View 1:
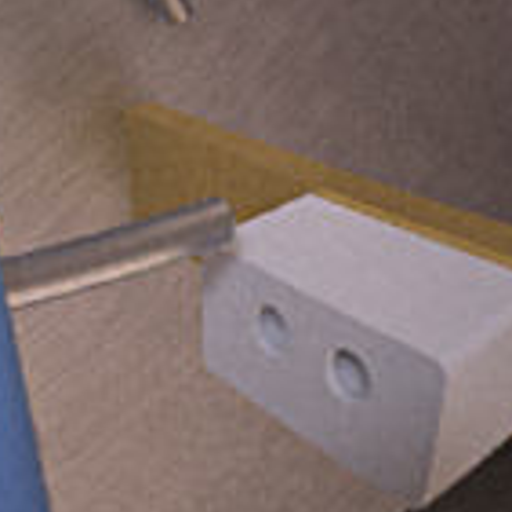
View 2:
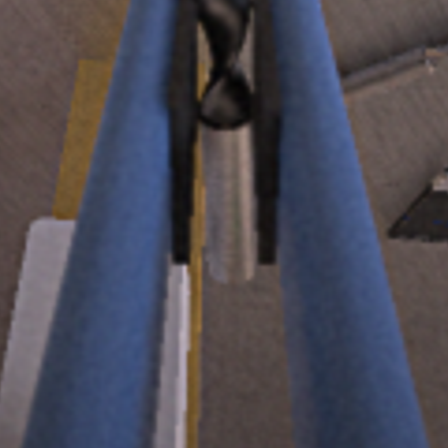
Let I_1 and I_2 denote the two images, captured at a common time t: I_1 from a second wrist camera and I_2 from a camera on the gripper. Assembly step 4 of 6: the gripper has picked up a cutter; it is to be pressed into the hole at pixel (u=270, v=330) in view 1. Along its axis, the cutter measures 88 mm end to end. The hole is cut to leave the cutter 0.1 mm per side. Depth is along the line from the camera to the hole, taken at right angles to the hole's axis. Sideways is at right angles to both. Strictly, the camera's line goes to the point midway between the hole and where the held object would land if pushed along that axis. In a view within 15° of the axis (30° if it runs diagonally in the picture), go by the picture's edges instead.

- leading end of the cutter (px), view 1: (225, 218)
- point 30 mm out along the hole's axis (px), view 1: (104, 407)
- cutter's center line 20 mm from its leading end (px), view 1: (106, 257)
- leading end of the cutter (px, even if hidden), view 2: (232, 269)
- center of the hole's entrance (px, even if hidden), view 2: (116, 310)
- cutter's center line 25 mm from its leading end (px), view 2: (228, 176)
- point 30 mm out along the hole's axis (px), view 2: (94, 222)
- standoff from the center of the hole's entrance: 3.0 mm
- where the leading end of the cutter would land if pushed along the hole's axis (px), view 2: (232, 277)
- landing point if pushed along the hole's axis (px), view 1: (240, 211)
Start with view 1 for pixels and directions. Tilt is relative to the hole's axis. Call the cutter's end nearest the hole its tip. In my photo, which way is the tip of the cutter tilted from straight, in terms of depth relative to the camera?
Toward the camera
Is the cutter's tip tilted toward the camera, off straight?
Yes.
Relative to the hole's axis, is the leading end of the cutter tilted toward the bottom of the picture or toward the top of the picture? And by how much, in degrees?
4° down
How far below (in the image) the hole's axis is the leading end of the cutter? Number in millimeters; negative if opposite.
-19.6
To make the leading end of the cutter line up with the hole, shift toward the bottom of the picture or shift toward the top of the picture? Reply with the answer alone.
down
